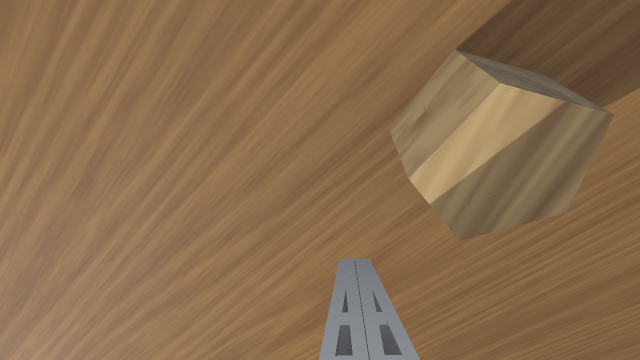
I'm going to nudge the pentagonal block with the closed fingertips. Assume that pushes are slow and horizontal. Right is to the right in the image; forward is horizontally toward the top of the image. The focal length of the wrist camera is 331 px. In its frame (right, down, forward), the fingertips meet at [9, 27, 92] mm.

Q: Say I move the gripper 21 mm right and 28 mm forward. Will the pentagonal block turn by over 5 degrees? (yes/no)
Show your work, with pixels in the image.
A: The push goes from [353, 275] to [450, 195].
In the image, it goes mostly right.
The center of mass is at [483, 145]. Projected to the push's height, it's at [494, 158].
The push's line passes through the center of mass.
Pushing right, through the center of mass, slides it with almost no turn.
Answer: no

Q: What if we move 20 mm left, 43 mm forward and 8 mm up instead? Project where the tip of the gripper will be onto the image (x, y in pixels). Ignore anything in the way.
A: [259, 162]

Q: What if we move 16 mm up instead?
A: [359, 330]
